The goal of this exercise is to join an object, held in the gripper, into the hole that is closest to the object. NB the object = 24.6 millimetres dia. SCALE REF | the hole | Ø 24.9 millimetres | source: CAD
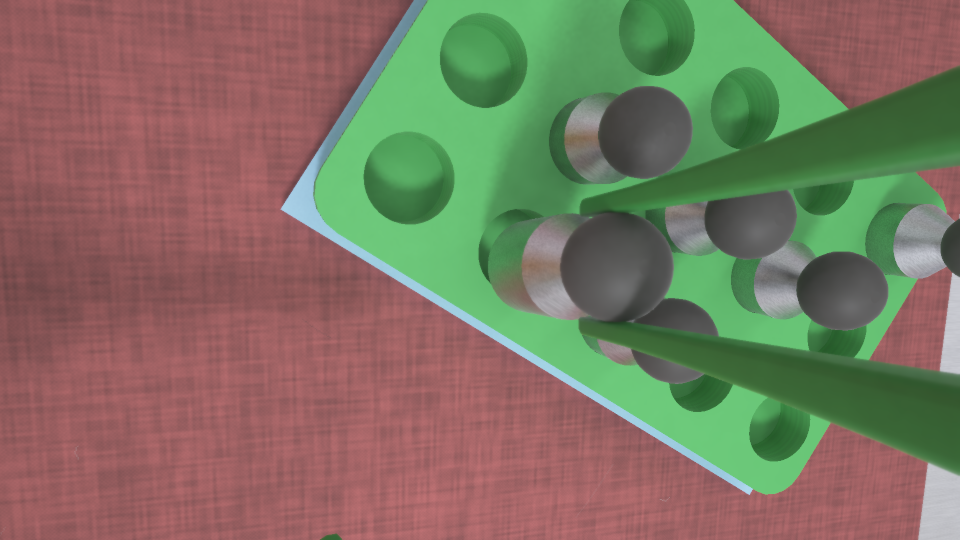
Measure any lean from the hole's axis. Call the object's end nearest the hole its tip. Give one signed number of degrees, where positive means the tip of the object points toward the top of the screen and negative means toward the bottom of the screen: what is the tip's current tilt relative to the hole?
-7.0

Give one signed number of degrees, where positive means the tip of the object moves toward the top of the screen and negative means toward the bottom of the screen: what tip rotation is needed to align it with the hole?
7.0

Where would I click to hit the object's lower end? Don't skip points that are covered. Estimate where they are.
[530, 266]

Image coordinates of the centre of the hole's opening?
[519, 252]

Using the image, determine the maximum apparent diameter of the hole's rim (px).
86 px

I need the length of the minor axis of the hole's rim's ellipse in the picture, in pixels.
80 px

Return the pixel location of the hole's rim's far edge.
[557, 264]

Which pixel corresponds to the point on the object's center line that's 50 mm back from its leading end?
[631, 267]

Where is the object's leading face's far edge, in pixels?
[569, 278]

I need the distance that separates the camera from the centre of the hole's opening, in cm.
18.1 cm

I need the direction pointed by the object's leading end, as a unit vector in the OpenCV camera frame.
[-0.29, -0.02, 0.96]

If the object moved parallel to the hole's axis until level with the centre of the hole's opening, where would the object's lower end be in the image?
[514, 260]

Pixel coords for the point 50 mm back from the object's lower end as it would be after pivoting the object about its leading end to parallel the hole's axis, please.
[624, 298]
